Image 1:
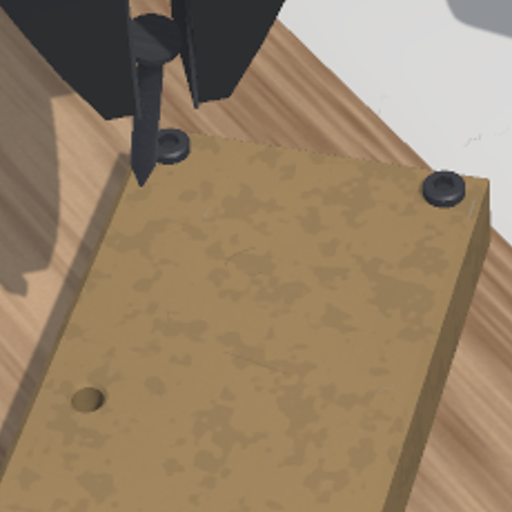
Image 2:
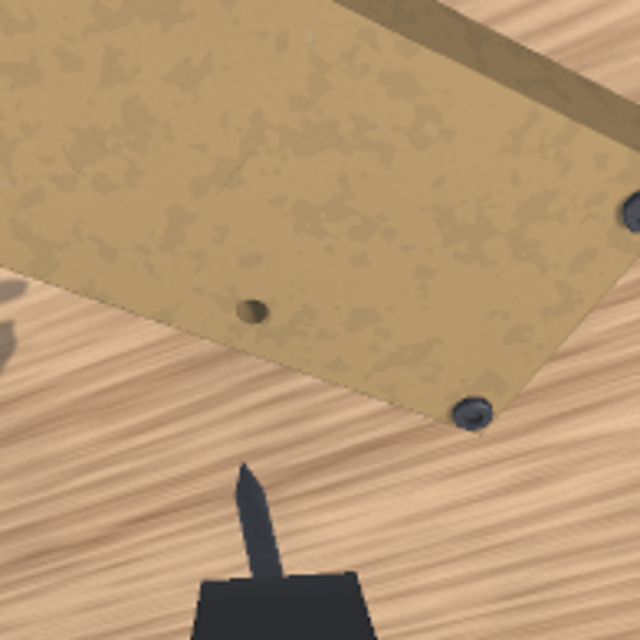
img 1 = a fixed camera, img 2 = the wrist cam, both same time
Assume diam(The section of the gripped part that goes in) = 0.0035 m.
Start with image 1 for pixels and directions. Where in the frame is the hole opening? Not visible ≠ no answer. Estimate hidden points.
[87, 397]
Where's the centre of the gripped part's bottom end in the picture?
[141, 185]
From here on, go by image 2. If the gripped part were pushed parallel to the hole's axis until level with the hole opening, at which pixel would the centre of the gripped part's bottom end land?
[246, 252]
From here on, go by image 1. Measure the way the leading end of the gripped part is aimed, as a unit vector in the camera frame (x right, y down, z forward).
[-0.08, 0.63, 0.78]
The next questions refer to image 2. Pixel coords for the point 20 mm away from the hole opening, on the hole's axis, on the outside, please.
[250, 413]
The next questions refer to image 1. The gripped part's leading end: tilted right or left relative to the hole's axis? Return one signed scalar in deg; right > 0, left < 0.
-6
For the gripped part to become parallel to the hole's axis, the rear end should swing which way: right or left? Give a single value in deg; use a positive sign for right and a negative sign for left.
-6
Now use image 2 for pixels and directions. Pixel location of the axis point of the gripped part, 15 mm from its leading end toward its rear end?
[263, 554]
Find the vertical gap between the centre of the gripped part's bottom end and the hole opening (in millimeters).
39.0 mm
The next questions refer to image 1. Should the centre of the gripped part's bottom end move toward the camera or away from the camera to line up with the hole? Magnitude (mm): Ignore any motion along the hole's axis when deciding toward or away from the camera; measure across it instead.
toward, 1.0 mm
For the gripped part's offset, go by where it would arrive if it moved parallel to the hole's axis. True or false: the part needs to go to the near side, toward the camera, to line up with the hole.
True
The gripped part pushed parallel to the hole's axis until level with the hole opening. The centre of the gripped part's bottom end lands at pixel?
[164, 381]
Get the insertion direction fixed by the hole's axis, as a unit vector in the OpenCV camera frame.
[0.06, 0.73, 0.68]
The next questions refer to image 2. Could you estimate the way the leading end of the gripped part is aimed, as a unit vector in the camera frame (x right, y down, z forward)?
[-0.19, -0.74, 0.65]
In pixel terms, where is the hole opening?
[251, 314]
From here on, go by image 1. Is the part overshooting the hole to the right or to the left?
right
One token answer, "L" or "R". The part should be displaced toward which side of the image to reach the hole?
L
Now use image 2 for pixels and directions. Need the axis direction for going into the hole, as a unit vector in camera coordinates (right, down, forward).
[-0.03, -0.82, 0.58]
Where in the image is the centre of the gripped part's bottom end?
[243, 463]
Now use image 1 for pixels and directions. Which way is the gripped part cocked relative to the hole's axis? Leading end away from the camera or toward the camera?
away
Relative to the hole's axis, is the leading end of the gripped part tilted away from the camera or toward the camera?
away
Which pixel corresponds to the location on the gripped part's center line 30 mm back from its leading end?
[151, 44]
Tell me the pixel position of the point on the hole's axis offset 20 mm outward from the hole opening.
[73, 299]
